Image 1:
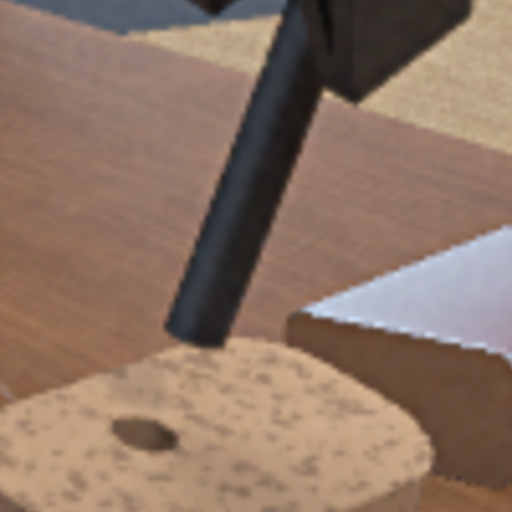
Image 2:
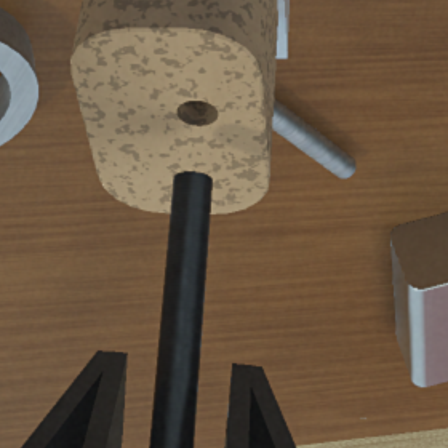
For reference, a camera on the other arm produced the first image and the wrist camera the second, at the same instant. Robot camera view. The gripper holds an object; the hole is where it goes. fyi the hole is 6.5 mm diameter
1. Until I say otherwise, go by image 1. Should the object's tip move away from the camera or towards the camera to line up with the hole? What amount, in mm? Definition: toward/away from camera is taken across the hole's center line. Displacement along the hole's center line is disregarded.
Towards, 3.0 mm
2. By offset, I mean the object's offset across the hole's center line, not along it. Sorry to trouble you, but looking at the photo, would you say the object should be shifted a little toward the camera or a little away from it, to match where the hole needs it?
toward
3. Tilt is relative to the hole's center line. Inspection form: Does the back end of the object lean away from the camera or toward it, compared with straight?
The back end leans 8° away from the camera.
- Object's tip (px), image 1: (194, 336)
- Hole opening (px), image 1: (144, 434)
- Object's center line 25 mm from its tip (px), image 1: (288, 90)
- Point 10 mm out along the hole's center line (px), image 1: (167, 341)
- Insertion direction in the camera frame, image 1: [-0.21, 0.86, 0.46]
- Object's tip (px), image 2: (193, 179)
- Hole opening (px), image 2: (197, 113)
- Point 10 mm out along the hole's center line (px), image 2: (191, 167)
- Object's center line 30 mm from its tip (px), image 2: (177, 378)
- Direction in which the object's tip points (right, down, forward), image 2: [0.07, -0.86, 0.50]
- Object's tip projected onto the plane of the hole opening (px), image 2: (198, 128)
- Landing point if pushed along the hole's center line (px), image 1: (171, 425)
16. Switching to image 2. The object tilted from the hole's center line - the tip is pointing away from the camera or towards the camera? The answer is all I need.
Towards
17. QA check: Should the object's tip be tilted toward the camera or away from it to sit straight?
The tip should be tilted 10° away from the camera.
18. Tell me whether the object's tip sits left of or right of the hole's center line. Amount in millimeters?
Right, 0.4 mm
